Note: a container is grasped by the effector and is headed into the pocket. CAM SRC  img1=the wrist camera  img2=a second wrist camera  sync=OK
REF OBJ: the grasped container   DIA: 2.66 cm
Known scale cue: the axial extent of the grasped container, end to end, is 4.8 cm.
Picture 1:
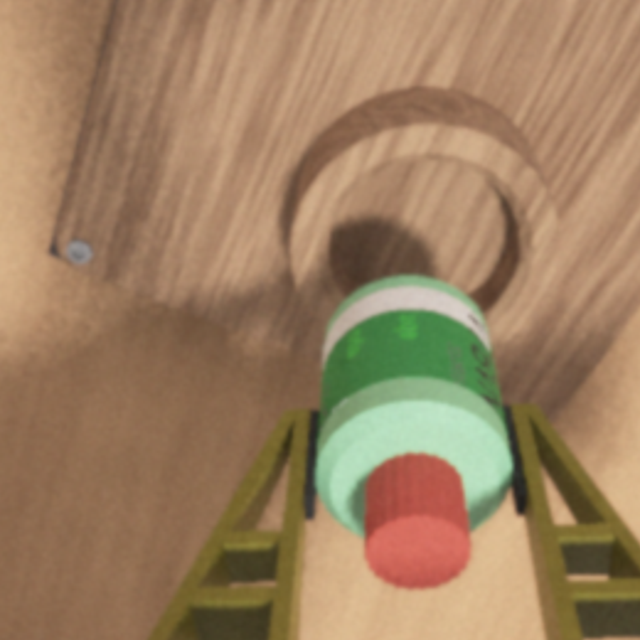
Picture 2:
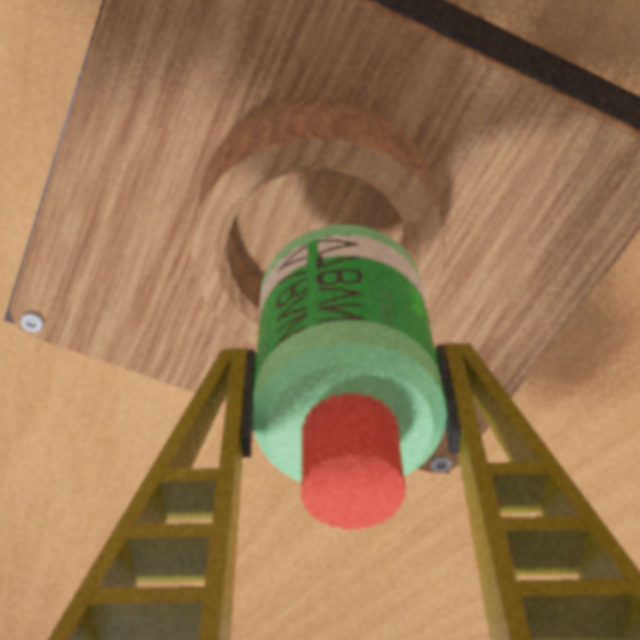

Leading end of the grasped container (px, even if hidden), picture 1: x=406, y=341
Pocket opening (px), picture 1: x=424, y=258
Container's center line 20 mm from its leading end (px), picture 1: x=410, y=416
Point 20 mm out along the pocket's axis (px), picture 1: x=430, y=317
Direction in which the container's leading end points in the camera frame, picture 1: [0.00, -0.63, 0.77]
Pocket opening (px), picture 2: x=317, y=259
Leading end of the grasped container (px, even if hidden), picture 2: x=341, y=290
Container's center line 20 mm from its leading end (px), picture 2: x=345, y=361
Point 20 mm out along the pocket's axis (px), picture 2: x=319, y=320
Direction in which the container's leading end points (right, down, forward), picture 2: [0.00, -0.61, 0.79]
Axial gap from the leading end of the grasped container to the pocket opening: 18.9 mm
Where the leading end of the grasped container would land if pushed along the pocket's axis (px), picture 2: x=338, y=234
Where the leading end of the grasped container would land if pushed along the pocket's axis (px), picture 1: x=403, y=284
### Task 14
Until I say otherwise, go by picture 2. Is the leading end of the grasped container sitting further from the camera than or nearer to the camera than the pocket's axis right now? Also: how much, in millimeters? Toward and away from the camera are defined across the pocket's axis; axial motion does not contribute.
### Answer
Nearer, 5.0 mm
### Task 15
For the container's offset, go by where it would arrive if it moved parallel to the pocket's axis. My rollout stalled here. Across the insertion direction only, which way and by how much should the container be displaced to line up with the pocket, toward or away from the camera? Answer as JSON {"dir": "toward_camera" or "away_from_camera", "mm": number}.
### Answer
{"dir": "away_from_camera", "mm": 5.0}
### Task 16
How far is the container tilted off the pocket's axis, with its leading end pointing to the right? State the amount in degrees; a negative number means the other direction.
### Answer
0
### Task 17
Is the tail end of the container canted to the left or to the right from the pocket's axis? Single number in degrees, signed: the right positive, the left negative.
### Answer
0
